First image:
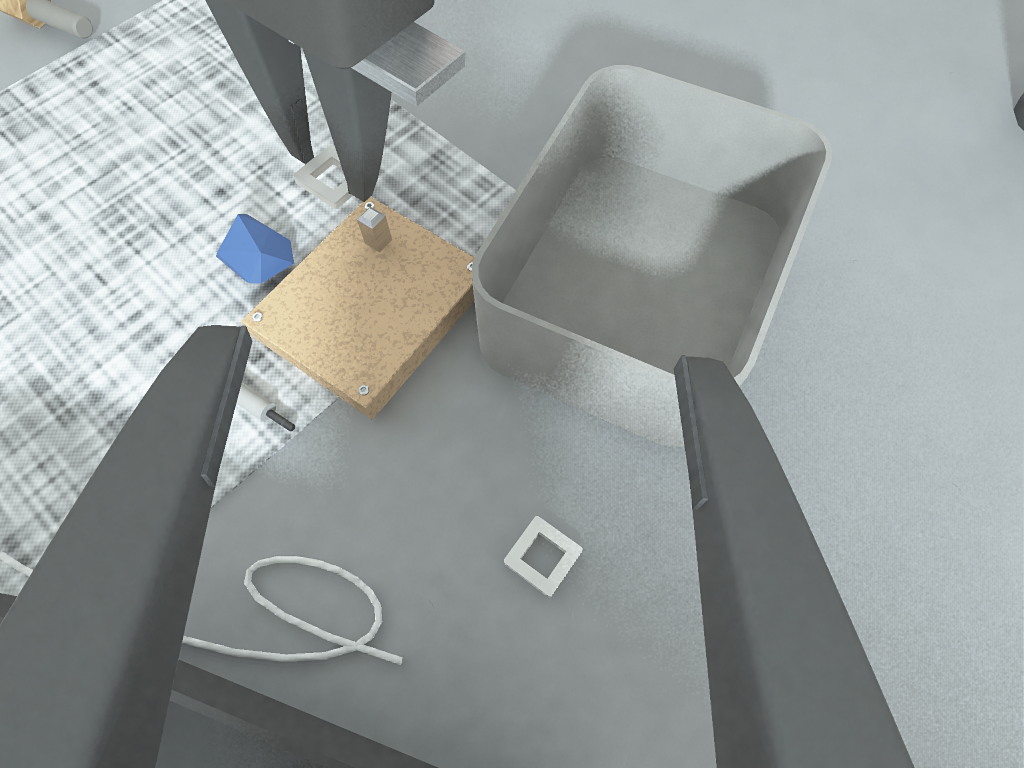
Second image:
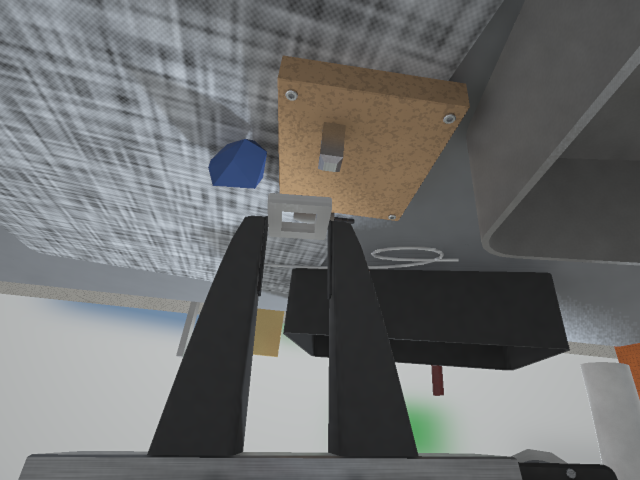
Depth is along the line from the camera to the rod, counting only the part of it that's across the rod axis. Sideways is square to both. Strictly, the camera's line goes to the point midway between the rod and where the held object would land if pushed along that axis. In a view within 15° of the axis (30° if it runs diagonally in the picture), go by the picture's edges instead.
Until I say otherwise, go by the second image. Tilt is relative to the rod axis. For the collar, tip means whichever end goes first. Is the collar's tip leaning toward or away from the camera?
It's leaning away from the camera.

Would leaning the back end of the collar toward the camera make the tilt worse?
Yes

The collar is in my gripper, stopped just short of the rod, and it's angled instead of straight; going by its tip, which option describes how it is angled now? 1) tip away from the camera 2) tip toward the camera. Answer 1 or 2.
1

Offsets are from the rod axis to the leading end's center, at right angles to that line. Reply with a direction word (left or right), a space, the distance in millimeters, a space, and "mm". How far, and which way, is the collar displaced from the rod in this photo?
left 9.7 mm

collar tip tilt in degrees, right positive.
-4

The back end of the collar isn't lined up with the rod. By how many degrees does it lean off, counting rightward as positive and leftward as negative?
+4°

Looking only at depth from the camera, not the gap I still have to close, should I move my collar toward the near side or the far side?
Toward the near side.

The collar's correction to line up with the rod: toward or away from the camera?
Toward
